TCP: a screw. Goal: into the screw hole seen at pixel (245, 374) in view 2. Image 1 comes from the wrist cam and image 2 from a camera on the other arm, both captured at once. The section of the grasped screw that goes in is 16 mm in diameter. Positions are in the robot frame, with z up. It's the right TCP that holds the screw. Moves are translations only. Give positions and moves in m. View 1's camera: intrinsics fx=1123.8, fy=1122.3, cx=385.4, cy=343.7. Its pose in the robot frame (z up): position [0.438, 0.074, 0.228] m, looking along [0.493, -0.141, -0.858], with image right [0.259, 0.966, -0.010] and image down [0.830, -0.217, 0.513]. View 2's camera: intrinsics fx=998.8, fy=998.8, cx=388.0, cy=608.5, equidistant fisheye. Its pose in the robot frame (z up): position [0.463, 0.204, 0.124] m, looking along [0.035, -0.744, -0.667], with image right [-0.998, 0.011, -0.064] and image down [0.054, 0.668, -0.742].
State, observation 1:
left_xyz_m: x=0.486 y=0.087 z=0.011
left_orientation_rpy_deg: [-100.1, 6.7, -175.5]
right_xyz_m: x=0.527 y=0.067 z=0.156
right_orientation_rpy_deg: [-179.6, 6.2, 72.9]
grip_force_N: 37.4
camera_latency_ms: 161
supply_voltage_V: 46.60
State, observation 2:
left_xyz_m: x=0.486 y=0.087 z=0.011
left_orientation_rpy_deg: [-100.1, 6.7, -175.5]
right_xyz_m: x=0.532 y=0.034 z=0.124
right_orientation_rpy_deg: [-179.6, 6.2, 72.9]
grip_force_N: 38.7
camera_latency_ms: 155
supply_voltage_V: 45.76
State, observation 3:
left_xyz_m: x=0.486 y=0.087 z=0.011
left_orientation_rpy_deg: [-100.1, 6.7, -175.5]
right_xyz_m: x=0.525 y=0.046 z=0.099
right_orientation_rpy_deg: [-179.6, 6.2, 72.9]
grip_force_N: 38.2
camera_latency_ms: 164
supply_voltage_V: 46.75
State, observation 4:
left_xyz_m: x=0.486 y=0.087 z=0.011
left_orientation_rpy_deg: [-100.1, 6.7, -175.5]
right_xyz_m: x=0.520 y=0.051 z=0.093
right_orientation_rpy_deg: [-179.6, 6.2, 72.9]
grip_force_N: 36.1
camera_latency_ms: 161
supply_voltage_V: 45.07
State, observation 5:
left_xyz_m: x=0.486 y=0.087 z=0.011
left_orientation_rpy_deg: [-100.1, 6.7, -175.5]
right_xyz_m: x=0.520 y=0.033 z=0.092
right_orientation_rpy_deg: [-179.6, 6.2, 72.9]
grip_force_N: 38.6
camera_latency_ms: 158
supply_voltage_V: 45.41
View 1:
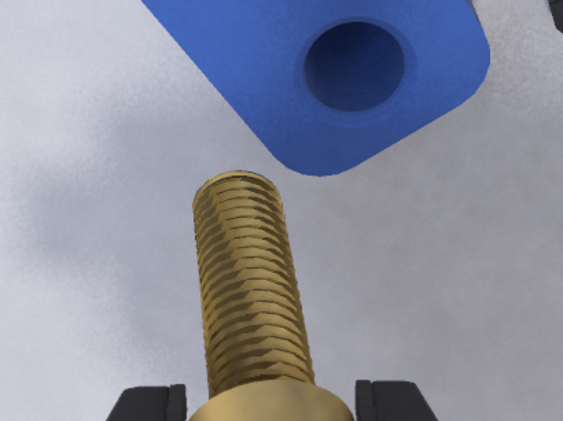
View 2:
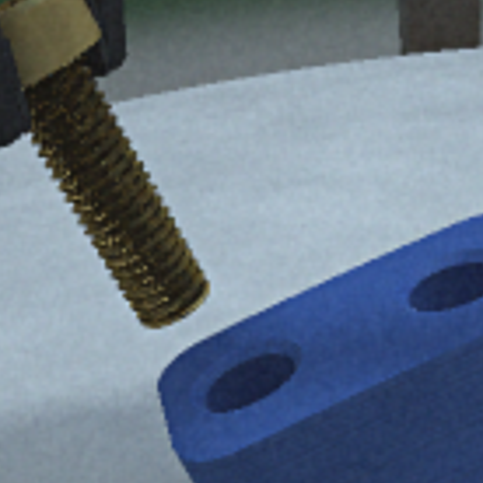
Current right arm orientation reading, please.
[-179.6, 6.2, 72.9]
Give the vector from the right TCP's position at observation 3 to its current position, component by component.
x=-0.005 y=-0.013 z=-0.007
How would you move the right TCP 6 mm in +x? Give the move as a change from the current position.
x=0.006 y=0.000 z=0.000
